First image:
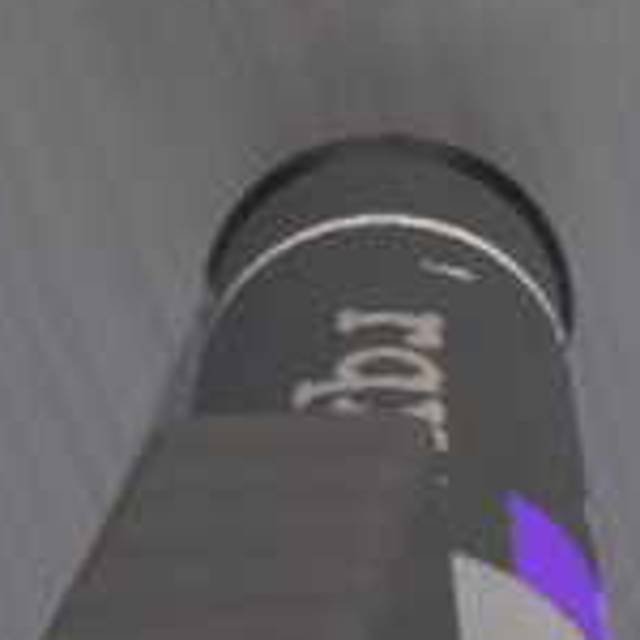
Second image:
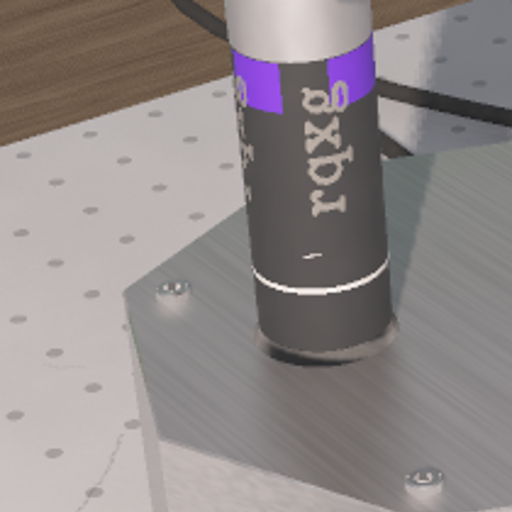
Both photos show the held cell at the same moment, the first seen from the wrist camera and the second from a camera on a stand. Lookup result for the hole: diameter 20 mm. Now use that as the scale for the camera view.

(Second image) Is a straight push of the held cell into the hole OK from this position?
Yes. It's lined up and straight, so push it straight in.
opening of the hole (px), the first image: (389,311)
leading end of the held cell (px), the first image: (388,318)
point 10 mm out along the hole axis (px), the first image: (387,389)
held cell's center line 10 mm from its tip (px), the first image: (386,398)
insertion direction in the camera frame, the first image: [-0.11, -0.42, 0.90]
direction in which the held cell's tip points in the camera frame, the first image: [-0.11, -0.42, 0.90]
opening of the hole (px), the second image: (325,329)
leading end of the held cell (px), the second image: (325,319)
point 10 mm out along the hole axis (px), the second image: (320,264)
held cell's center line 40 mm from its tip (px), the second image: (301,42)
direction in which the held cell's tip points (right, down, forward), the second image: [0.05, 0.79, 0.62]
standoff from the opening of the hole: 2 mm
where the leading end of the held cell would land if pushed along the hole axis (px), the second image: (326,330)
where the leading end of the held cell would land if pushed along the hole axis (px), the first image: (388,306)
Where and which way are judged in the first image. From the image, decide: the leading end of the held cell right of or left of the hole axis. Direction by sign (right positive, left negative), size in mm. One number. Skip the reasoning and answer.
0
